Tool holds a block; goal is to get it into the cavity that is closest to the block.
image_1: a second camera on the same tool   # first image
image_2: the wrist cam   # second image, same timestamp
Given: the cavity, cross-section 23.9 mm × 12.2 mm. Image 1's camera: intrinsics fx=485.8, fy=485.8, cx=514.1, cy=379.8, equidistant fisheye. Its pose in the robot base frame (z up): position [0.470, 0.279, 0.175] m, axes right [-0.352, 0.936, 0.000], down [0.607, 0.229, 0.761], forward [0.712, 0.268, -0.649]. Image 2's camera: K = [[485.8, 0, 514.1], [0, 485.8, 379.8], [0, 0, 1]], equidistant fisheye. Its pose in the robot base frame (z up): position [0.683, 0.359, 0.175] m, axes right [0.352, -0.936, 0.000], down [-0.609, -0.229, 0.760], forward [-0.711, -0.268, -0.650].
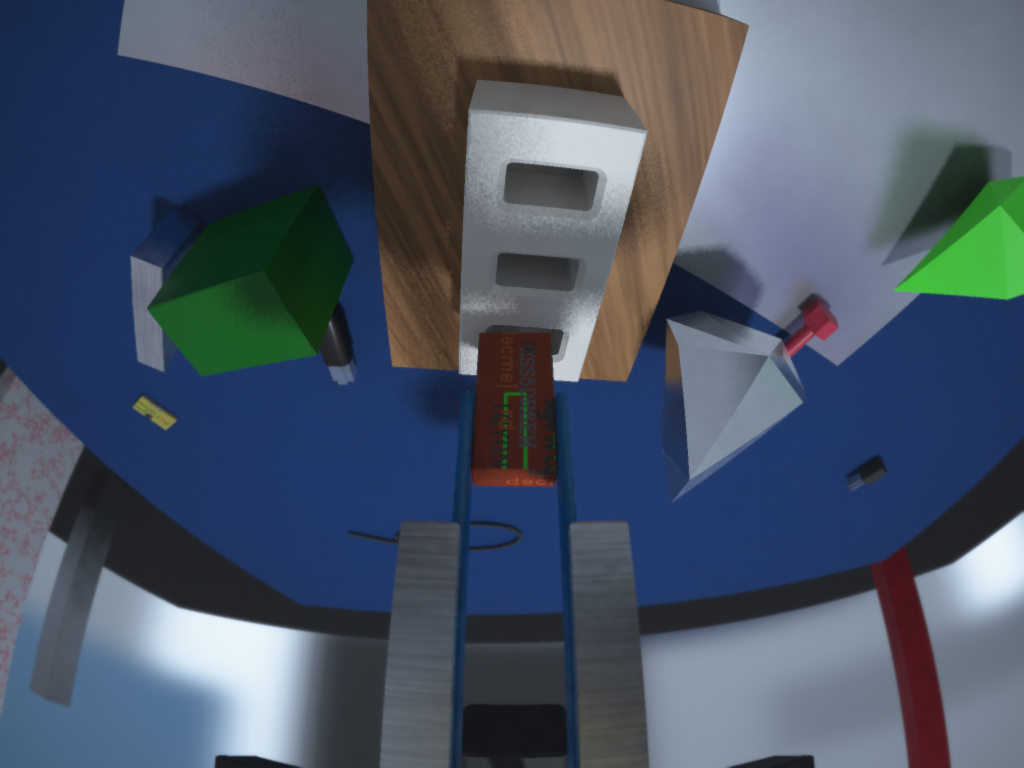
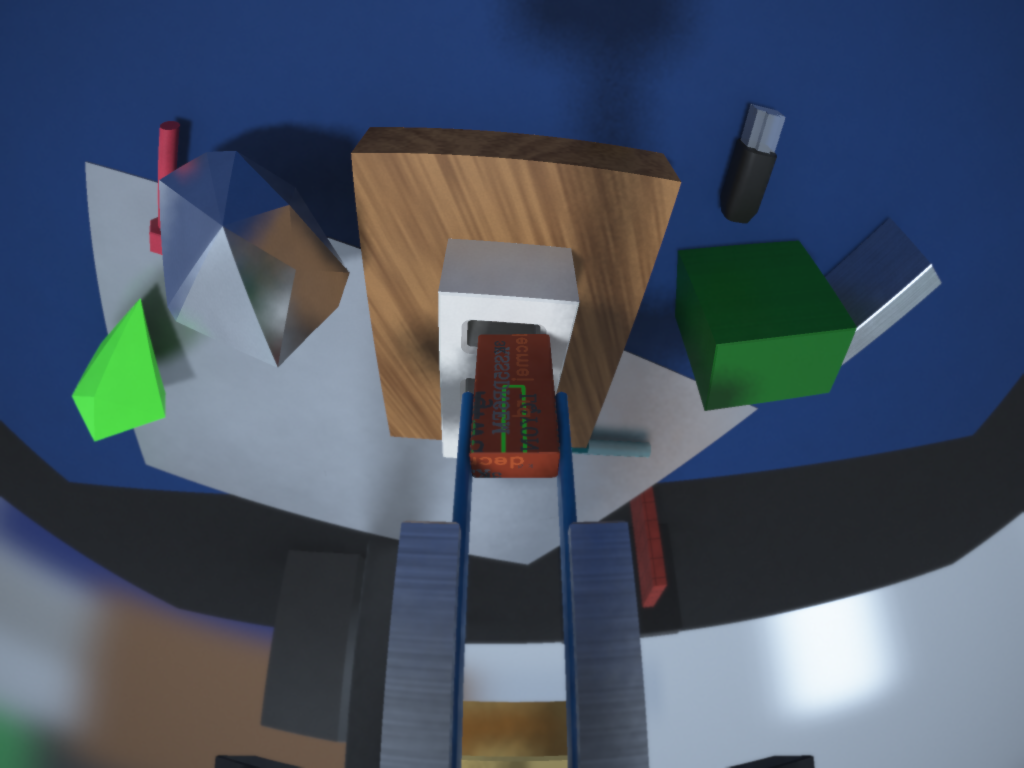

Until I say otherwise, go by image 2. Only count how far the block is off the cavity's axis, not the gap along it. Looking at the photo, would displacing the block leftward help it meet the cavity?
Yes
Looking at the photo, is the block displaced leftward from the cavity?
No
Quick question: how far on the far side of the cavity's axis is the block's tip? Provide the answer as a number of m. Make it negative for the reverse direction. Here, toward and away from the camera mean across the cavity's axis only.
0.002
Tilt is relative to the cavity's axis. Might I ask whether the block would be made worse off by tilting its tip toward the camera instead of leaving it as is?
No
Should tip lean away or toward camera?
toward
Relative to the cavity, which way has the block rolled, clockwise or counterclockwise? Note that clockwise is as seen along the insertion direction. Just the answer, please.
Counterclockwise
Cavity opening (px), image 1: [526, 344]
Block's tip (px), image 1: [515, 343]
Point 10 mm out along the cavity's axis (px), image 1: [526, 366]
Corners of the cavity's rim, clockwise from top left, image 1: [491, 328], [564, 333], [558, 359], [489, 354]
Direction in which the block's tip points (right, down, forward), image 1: [0.01, -0.81, 0.58]
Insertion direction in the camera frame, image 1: [0.00, -0.76, 0.65]
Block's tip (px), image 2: [513, 347]
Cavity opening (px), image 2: [503, 339]
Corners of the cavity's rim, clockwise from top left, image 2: [467, 323], [541, 328], [536, 354], [466, 350]
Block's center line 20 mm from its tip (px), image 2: [514, 390]
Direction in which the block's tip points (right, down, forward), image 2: [-0.01, -0.70, 0.71]
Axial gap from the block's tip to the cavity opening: 0.002 m
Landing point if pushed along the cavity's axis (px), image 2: [513, 343]
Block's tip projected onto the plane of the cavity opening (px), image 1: [515, 339]
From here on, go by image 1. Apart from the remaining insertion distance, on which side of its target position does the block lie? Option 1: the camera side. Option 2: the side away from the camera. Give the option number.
1
